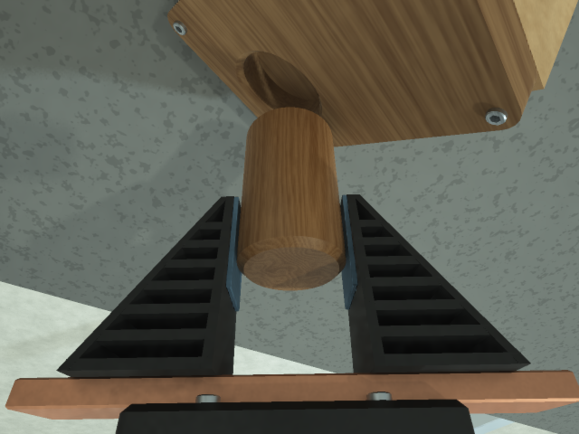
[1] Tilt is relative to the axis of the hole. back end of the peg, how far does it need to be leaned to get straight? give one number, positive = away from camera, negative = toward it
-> +26°
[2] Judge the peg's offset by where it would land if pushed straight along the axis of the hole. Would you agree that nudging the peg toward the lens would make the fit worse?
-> No
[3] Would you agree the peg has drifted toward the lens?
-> No
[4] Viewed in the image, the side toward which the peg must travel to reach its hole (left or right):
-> Left
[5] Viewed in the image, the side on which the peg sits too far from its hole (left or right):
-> Right
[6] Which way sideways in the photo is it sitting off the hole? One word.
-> right
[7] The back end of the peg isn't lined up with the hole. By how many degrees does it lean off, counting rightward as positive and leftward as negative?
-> +21°
